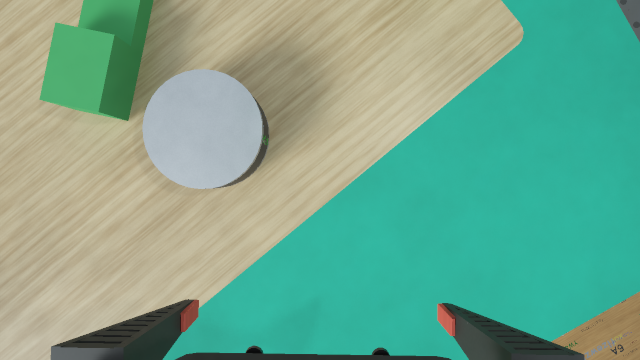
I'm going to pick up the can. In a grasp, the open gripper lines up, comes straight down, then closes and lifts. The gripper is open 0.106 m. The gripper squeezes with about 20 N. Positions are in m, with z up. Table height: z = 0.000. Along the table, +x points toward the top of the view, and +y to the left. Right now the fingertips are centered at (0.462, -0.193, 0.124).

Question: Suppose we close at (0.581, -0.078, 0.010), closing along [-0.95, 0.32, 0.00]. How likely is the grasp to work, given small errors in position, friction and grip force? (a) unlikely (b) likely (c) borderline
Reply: a
